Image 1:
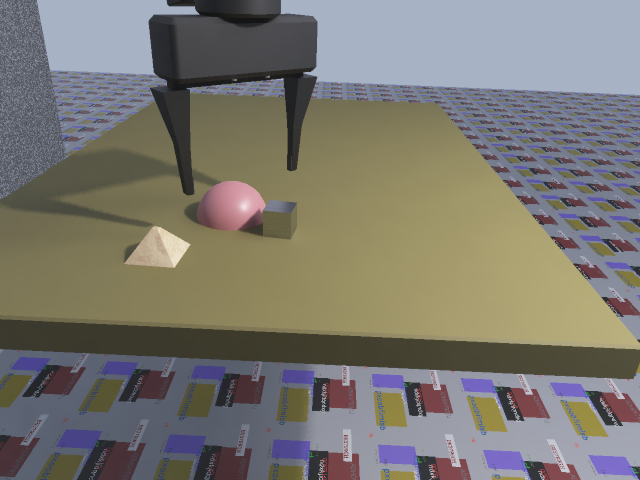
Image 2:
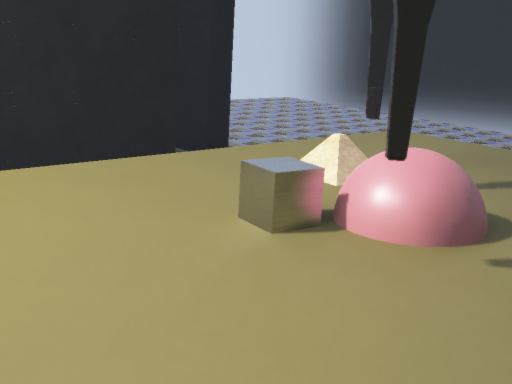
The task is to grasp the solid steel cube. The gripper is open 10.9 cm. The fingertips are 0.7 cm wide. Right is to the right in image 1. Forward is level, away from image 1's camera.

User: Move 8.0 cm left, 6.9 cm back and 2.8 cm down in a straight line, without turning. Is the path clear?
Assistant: No.
